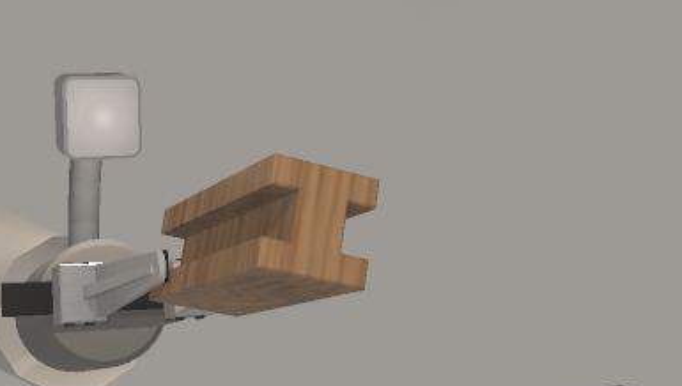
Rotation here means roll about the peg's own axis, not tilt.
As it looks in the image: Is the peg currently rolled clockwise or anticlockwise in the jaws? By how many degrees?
Clockwise, 13 degrees
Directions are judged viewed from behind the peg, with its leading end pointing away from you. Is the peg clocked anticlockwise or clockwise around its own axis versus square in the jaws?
Anticlockwise
